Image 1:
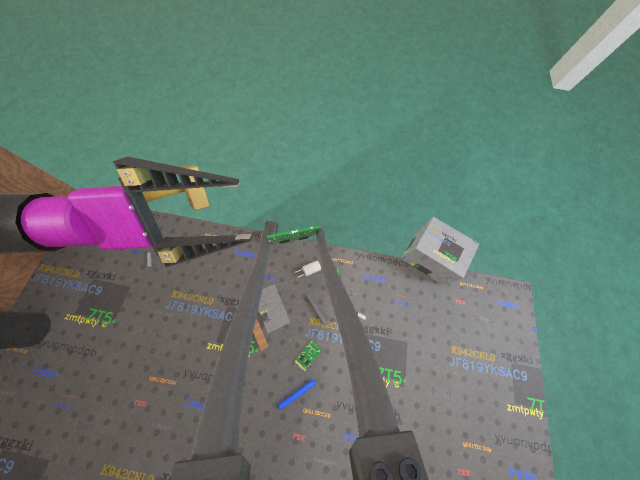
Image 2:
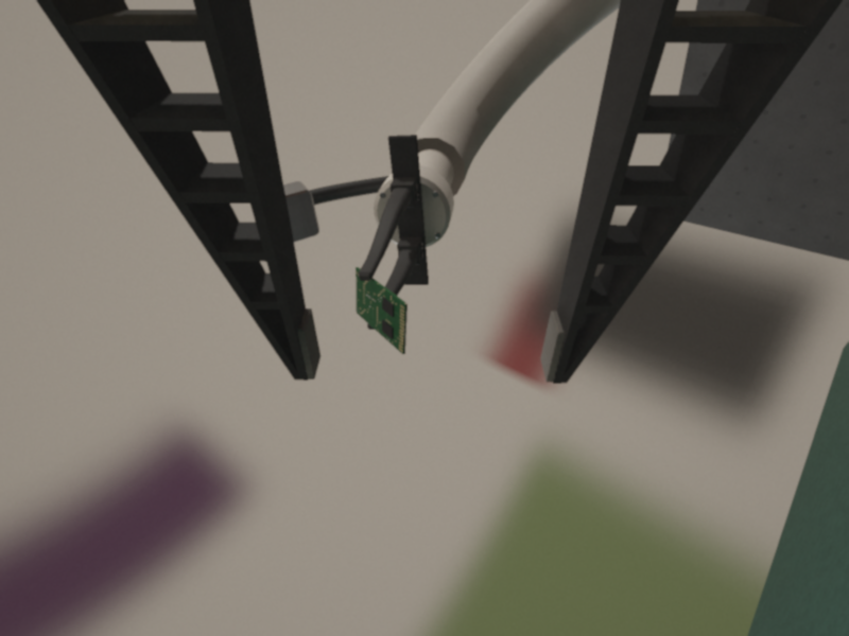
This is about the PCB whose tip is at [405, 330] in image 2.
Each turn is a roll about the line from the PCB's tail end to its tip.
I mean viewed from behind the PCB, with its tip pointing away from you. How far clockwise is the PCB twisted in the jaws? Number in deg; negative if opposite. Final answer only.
-9

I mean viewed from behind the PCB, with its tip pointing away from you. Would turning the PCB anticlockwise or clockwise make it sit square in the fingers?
clockwise

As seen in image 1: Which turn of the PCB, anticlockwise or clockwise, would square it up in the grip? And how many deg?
9 deg clockwise
